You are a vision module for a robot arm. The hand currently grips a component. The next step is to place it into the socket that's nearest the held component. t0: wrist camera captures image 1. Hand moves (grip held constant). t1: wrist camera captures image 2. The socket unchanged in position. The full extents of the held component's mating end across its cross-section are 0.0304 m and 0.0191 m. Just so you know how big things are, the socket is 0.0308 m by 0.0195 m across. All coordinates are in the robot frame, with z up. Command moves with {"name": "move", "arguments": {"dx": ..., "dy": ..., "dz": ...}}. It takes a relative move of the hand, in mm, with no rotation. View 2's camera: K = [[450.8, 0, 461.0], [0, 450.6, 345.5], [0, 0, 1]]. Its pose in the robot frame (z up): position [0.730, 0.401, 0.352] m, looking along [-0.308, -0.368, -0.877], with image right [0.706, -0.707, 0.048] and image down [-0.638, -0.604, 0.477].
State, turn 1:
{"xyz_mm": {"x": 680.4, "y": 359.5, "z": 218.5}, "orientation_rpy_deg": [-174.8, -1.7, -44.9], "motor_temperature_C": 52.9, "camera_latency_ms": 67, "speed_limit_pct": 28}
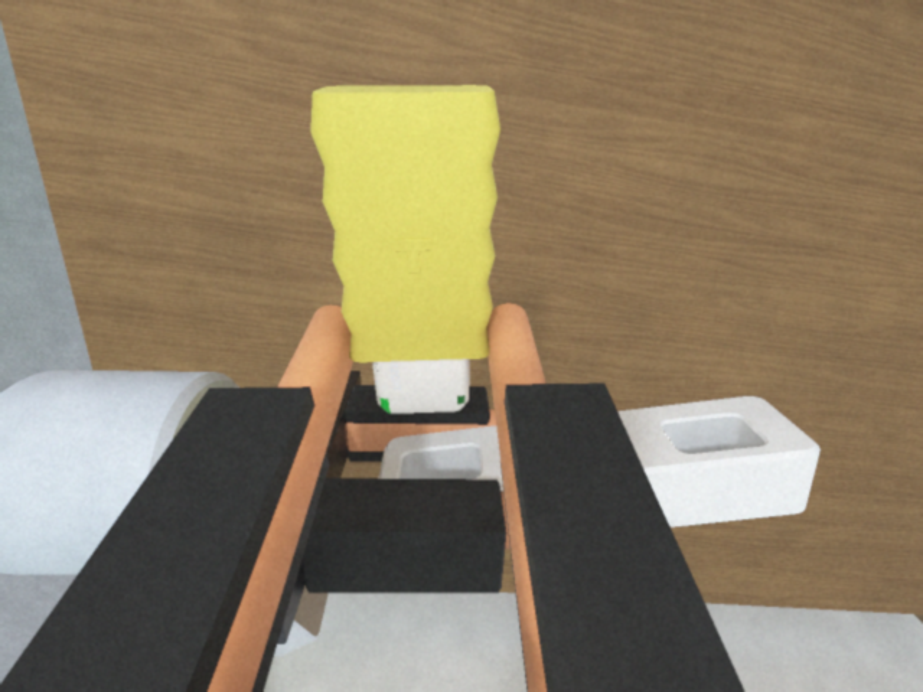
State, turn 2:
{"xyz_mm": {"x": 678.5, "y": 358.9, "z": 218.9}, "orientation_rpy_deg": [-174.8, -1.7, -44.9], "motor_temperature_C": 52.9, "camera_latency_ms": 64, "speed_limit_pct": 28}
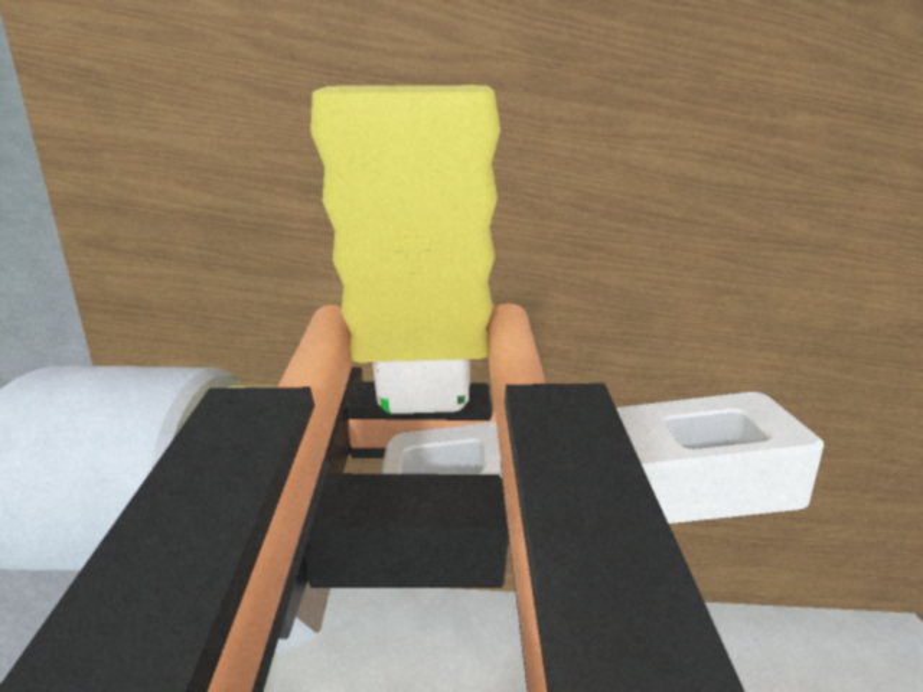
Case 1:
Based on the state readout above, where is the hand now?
{"x": 678.5, "y": 358.9, "z": 218.9}

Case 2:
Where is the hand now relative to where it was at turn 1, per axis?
{"x": -1.9, "y": -0.6, "z": 0.4}

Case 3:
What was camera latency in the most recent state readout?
64 ms

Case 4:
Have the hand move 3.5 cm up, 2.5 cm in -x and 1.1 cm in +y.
{"name": "move", "arguments": {"dx": -25.0, "dy": 11.0, "dz": 35.0}}
